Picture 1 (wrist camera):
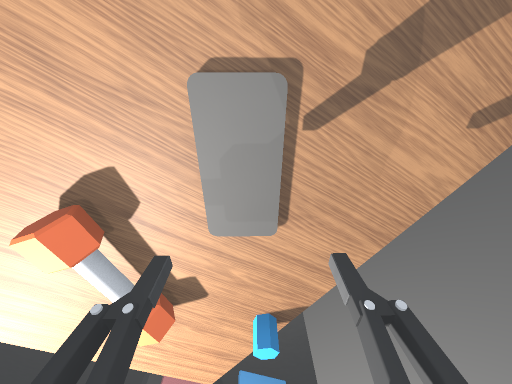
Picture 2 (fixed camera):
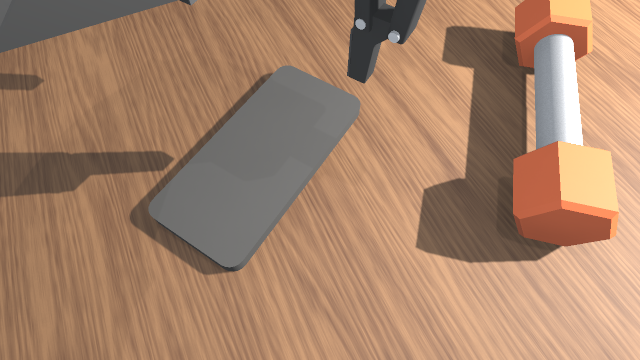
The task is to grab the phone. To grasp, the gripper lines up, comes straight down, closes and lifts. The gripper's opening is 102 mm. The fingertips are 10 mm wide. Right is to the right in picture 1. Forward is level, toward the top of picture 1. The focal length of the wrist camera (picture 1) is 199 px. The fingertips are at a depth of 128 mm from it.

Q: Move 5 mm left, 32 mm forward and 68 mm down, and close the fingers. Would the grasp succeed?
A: Yes.
